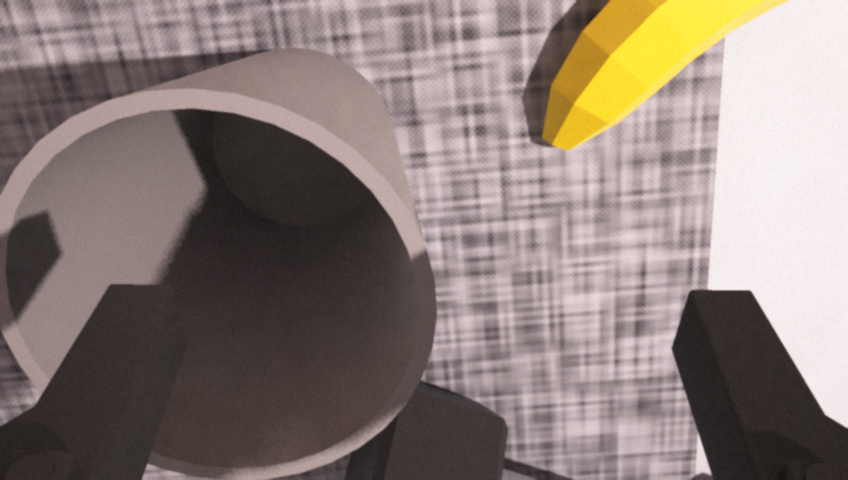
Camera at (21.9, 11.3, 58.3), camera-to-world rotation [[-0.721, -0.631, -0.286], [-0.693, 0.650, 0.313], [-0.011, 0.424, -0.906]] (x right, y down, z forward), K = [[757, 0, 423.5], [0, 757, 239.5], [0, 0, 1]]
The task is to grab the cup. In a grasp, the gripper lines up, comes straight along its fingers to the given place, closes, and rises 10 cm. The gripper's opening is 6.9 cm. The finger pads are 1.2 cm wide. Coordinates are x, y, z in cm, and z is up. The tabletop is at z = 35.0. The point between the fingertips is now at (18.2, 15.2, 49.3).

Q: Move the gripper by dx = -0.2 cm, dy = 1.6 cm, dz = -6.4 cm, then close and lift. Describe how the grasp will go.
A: It's held firmly, and lifts cleanly.
